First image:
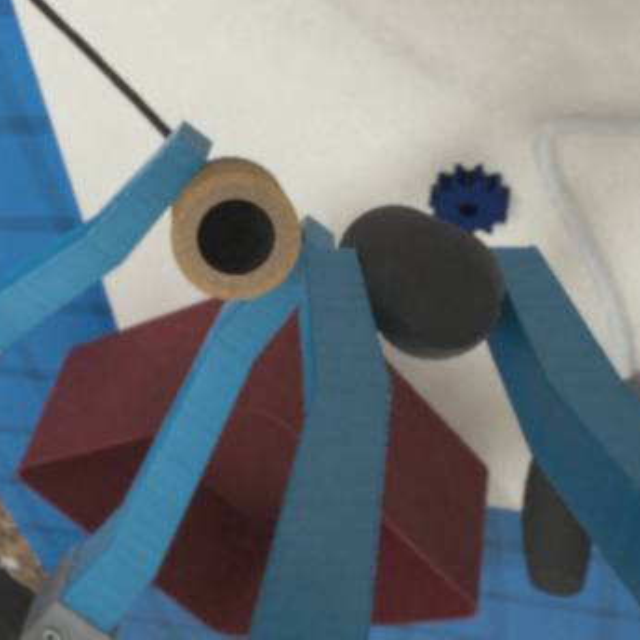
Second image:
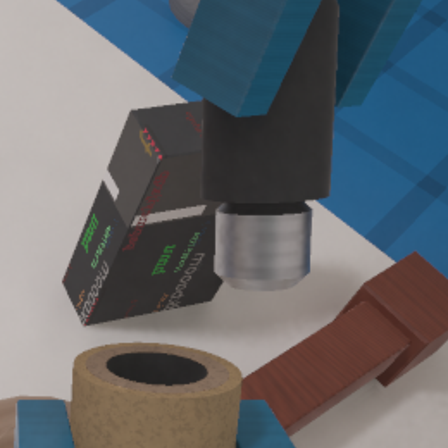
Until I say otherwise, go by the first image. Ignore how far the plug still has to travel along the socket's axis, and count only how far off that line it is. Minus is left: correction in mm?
-24 mm
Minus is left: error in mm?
24 mm
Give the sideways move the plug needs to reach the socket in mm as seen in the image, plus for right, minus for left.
-24 mm
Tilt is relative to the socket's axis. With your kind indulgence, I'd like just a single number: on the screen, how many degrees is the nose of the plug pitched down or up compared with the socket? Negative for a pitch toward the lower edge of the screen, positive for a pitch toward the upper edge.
-5°
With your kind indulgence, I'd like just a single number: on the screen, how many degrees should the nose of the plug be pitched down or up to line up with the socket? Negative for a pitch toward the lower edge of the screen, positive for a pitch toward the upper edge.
+5°
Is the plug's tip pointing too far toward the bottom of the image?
Yes
